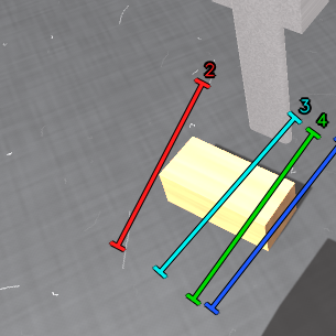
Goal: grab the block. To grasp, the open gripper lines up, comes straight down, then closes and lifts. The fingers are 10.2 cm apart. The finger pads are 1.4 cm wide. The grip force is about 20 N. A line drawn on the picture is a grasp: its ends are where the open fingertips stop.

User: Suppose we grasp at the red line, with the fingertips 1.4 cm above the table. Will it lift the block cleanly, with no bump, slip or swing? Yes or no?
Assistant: No
